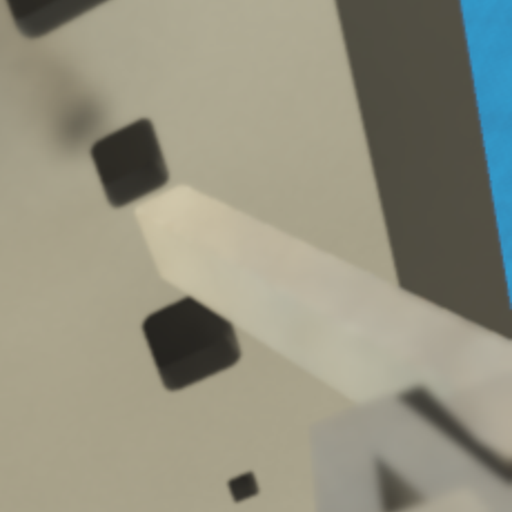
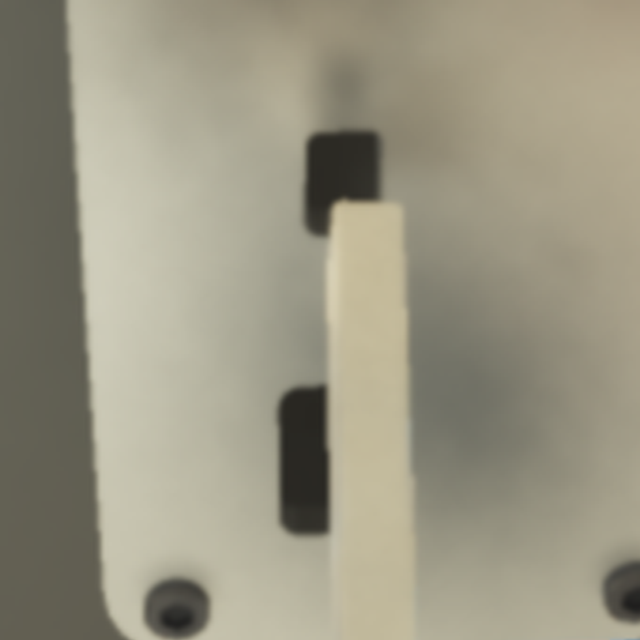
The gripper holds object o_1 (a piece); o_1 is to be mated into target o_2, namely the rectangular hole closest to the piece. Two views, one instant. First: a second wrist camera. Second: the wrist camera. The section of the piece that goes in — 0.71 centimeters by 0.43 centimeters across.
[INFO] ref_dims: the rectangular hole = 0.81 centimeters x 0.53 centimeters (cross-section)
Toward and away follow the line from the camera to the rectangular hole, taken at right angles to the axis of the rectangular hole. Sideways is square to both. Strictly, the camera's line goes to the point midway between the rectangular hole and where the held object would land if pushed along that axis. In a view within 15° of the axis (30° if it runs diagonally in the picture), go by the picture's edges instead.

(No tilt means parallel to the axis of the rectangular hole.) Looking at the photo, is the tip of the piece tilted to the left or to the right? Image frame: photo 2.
To the right.
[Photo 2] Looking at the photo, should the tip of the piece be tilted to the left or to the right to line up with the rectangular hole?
To the left.
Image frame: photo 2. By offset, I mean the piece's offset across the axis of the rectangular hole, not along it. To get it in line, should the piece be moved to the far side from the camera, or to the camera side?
To the far side from the camera, 1.1 mm.
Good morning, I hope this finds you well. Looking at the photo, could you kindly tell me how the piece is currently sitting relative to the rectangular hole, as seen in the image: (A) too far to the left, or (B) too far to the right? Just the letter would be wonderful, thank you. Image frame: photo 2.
B
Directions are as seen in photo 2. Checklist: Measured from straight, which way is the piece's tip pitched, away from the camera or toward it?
The tip is pitched 20° toward the camera.
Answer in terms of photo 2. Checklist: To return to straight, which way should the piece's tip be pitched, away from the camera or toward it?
The tip should be pitched 20° away from the camera.
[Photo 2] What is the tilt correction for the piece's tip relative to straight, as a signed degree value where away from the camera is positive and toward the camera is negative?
+20°
